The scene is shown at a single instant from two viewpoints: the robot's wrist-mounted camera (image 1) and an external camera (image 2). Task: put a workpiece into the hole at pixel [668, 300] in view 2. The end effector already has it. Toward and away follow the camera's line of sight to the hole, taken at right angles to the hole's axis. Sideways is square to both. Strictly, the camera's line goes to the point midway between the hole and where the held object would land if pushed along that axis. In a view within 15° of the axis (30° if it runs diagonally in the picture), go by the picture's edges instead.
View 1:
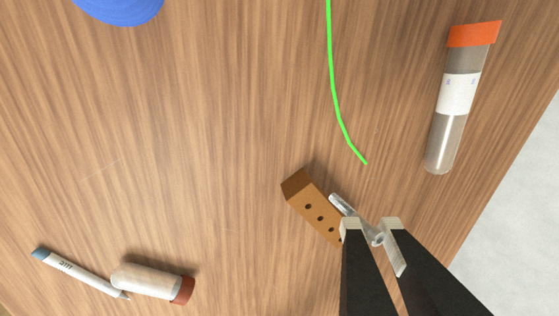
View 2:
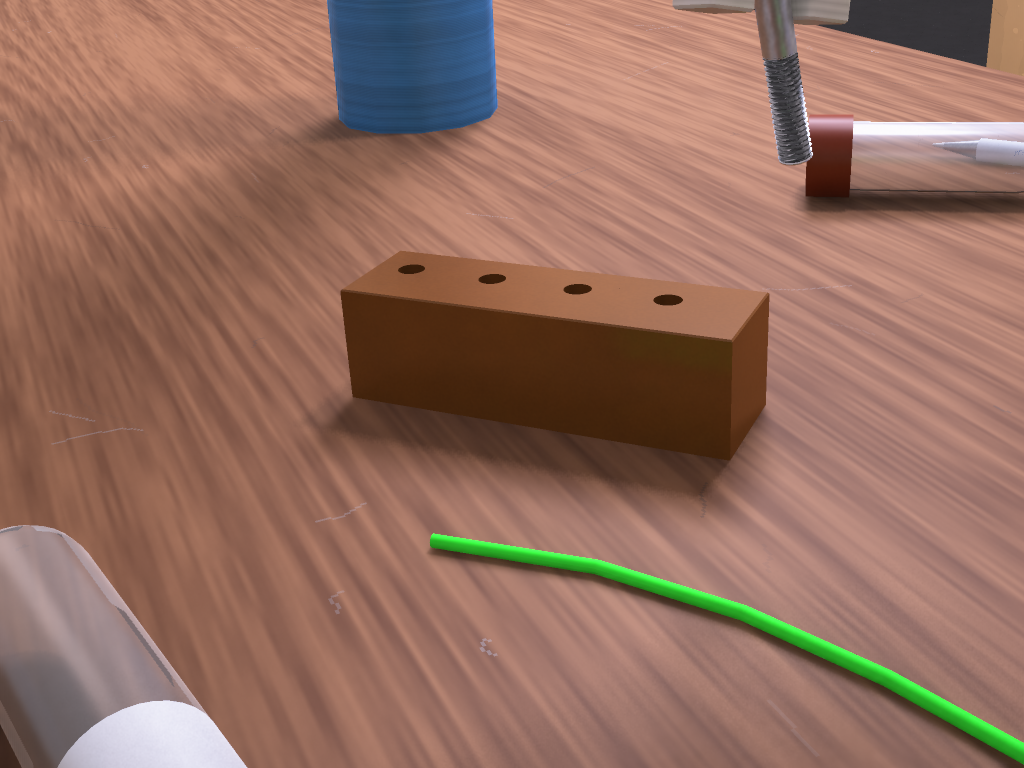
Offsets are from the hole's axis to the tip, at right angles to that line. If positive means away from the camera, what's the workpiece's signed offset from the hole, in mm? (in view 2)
-33.1 mm

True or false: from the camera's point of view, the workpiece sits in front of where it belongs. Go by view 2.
True

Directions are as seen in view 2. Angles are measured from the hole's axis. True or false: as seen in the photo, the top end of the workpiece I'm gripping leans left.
True

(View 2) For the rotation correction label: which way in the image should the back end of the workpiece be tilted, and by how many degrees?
Right, 10°

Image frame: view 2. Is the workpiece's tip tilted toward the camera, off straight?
No.

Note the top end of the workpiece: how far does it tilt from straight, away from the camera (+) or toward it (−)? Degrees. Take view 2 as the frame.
-8°

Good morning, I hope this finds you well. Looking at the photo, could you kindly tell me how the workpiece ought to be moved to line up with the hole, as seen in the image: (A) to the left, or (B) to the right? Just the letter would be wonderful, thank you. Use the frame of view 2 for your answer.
A

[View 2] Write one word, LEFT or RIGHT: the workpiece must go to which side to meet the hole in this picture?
LEFT

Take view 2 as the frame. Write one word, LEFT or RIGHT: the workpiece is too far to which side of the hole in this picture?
RIGHT
